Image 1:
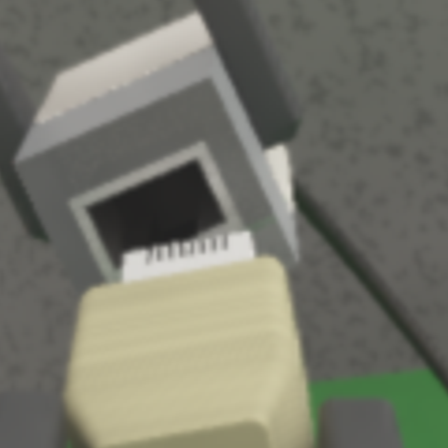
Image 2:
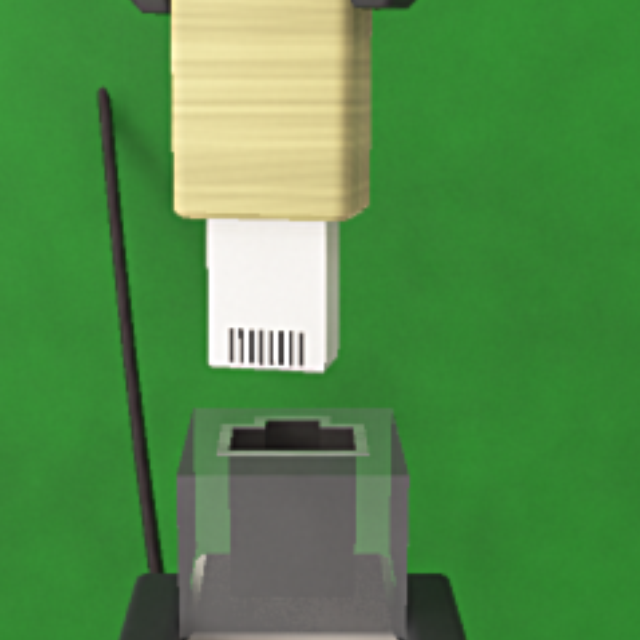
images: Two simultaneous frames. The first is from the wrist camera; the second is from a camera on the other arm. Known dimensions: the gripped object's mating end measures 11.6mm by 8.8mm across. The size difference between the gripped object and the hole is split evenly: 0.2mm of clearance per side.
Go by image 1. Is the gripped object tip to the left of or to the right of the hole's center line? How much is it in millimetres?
4 mm right
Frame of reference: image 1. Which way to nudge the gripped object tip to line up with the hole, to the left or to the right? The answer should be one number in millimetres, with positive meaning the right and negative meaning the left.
-4
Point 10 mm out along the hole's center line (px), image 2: (292,339)
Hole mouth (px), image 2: (292,439)
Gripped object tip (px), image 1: (194,274)
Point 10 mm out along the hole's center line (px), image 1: (150,245)
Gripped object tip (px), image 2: (274,362)
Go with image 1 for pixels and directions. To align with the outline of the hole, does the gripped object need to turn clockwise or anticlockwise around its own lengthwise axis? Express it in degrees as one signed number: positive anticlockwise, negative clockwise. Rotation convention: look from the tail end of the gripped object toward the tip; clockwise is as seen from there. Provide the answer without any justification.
+13
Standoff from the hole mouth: 6 mm
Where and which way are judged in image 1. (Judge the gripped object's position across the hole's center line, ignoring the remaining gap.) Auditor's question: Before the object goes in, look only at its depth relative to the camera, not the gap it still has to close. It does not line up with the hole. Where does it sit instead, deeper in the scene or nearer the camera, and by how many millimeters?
Deeper in the scene, 3 mm
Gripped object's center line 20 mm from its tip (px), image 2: (274,162)
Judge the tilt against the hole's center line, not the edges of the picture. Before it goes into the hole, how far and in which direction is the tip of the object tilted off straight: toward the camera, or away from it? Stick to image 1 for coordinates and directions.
2° toward the camera
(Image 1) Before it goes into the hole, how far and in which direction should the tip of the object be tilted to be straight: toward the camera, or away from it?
2° away from the camera
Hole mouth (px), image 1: (156,214)
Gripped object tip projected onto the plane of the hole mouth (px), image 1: (195,254)
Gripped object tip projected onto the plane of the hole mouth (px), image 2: (274,422)
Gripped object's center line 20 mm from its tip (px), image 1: (192,362)
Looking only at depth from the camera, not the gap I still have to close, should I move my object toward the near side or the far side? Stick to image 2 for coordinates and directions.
Toward the near side.
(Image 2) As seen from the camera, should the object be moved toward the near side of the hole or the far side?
near
